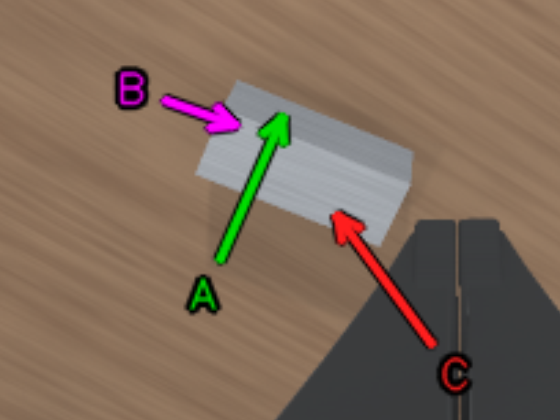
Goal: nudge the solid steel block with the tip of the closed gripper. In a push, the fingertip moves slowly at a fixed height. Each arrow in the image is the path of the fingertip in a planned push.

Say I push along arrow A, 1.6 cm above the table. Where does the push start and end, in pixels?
From (220, 259) to (282, 118)

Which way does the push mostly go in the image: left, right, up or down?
up

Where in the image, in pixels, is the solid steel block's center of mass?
(307, 162)

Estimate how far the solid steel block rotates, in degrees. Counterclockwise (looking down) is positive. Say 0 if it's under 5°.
-50
